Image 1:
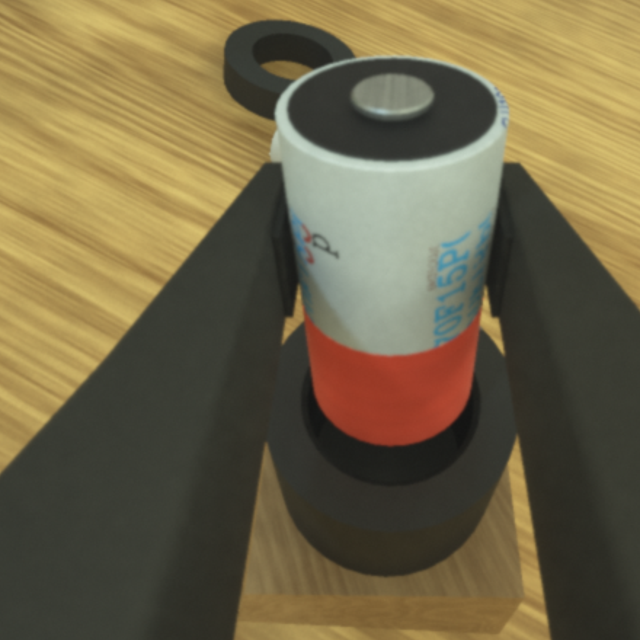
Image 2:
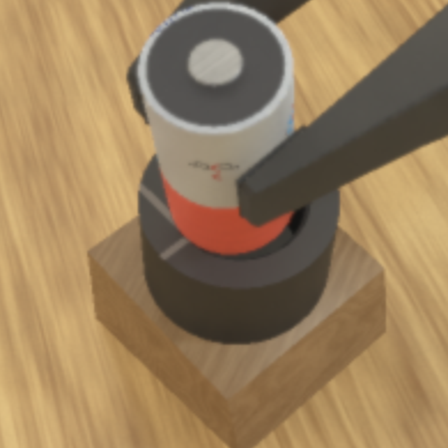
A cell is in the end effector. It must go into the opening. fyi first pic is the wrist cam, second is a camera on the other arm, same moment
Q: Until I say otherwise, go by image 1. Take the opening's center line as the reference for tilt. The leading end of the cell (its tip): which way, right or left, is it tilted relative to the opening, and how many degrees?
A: Right, 2°
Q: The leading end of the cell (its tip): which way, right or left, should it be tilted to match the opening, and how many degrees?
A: Left, 2°
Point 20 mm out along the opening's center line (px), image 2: (242, 143)
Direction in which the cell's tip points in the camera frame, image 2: [0.00, 0.47, 0.89]
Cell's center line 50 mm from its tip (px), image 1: (392, 102)
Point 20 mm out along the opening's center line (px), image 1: (395, 327)
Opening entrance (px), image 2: (239, 198)
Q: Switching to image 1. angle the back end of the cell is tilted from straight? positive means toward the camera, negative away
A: -7°
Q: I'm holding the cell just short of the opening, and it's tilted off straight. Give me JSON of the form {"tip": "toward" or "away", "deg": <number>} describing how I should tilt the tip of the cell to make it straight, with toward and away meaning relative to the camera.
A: {"tip": "away", "deg": 7}
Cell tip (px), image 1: (392, 374)
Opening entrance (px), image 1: (391, 393)
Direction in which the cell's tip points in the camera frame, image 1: [0.00, 0.77, 0.64]
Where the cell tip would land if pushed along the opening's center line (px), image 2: (231, 203)
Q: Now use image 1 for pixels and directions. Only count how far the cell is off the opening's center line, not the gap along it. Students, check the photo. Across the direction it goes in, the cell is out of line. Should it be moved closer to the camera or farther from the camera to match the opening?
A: Closer
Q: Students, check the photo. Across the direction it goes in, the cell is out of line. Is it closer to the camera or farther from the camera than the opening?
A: Farther
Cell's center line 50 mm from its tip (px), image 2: (215, 65)
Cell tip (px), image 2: (232, 196)
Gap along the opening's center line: 3 mm
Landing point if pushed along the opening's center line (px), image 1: (391, 382)
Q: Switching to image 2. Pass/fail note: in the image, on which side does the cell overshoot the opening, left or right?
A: Left
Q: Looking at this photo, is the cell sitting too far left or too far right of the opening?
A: It's sitting too far left.
